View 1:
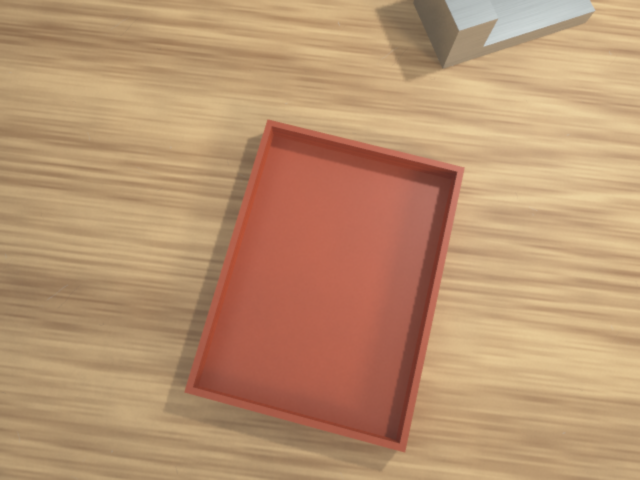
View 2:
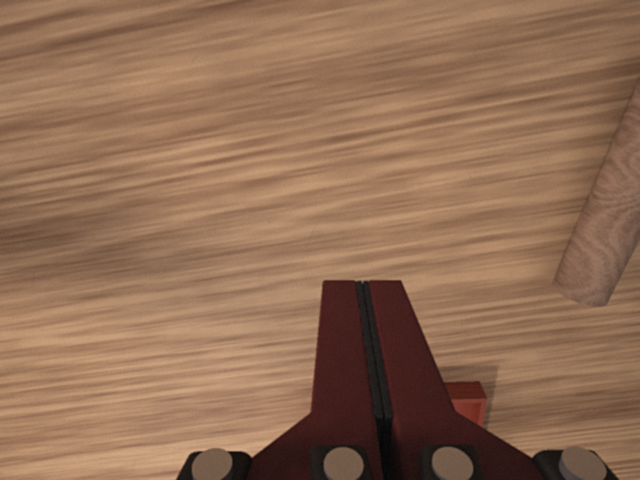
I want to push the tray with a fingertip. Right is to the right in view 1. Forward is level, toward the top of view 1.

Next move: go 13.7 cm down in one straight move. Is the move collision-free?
Yes
